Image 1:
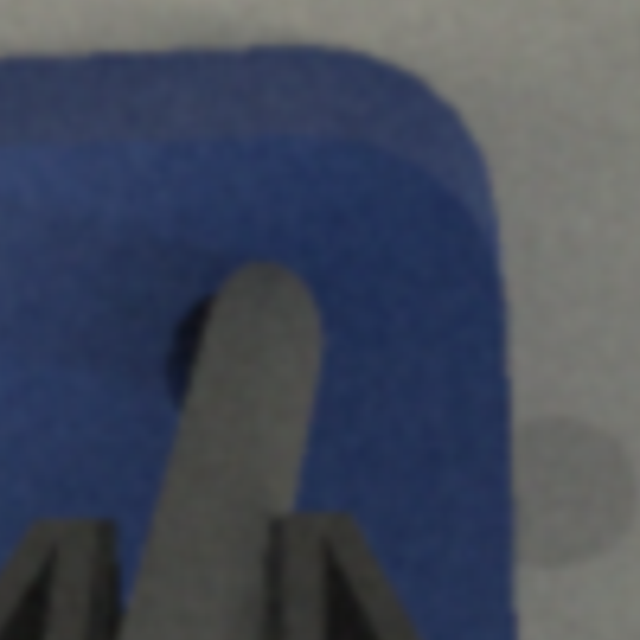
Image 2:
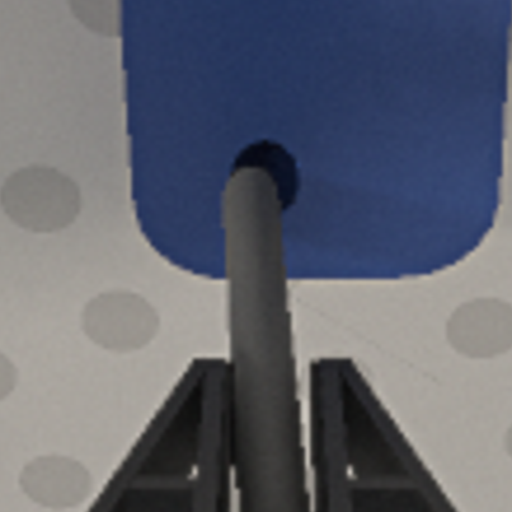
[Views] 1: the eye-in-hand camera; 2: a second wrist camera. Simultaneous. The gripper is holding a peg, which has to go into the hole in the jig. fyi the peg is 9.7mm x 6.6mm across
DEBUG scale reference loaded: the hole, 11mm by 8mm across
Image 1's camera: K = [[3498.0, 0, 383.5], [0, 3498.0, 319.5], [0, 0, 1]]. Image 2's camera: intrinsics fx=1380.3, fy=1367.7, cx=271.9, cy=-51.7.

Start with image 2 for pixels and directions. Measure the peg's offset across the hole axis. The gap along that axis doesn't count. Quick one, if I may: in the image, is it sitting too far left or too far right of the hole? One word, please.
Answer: left
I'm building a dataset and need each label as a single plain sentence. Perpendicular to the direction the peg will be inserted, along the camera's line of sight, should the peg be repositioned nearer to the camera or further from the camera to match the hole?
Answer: It should be repositioned nearer to the camera.
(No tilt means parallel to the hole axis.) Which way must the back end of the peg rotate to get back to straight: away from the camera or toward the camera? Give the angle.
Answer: Toward the camera, 1.6°
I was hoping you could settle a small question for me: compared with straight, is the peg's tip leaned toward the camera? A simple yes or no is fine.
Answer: Yes
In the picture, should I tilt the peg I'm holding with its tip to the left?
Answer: No
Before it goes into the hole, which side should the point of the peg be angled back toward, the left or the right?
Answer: It should be angled back toward the right.
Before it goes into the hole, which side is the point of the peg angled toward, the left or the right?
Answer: It's angled toward the left.
